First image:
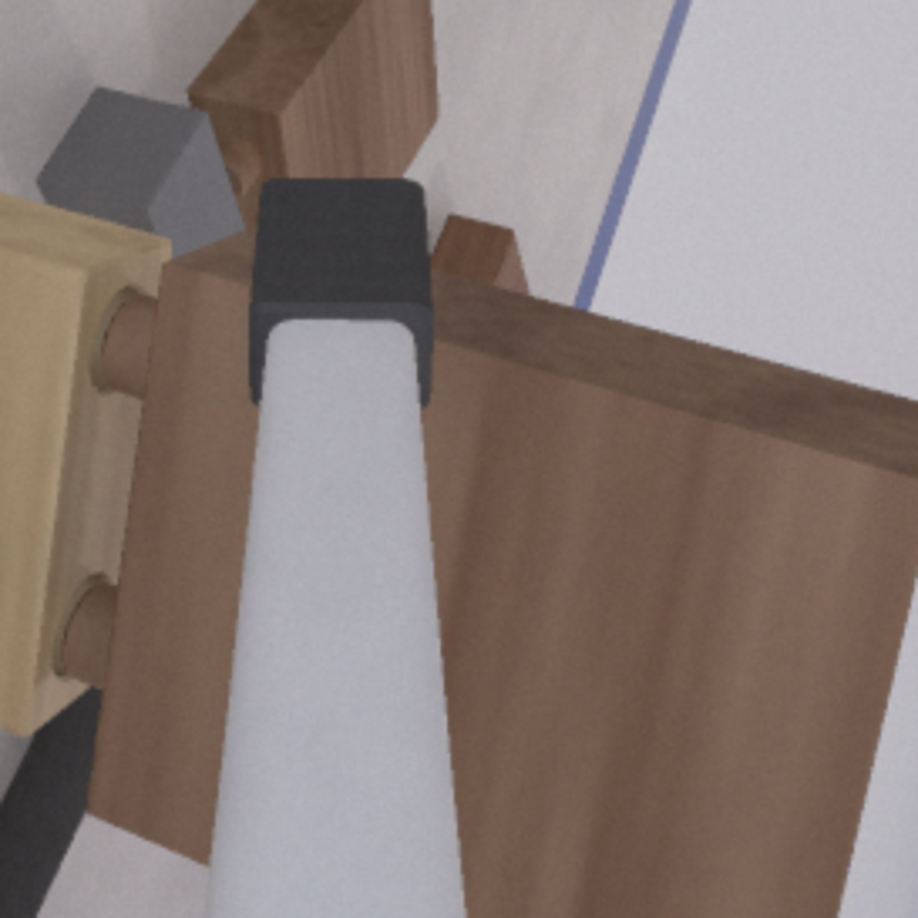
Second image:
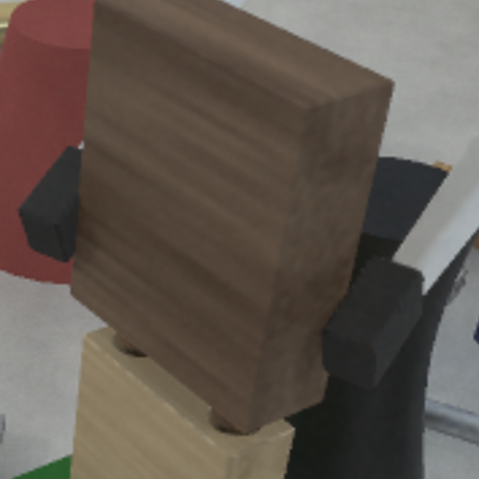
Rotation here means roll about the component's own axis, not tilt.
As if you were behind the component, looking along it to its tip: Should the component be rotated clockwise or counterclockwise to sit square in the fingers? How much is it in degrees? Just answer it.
19° counterclockwise
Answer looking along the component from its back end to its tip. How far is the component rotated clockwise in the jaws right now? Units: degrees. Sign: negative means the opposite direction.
19
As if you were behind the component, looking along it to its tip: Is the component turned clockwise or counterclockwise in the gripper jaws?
clockwise
